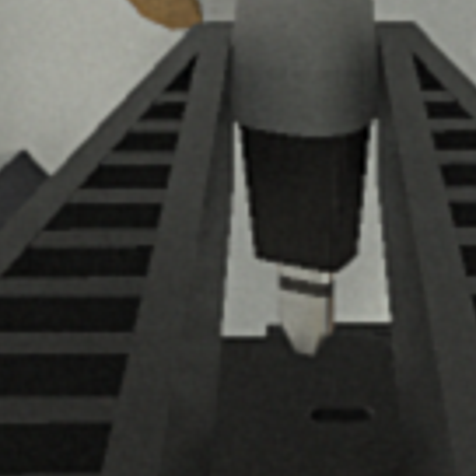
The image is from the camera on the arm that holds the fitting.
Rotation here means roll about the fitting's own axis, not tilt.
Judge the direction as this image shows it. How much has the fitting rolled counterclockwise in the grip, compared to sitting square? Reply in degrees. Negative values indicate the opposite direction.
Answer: -27
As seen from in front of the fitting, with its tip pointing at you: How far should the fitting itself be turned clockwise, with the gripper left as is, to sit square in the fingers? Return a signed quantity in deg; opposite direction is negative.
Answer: 27
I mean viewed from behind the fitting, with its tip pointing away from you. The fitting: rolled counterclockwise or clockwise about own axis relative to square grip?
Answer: clockwise
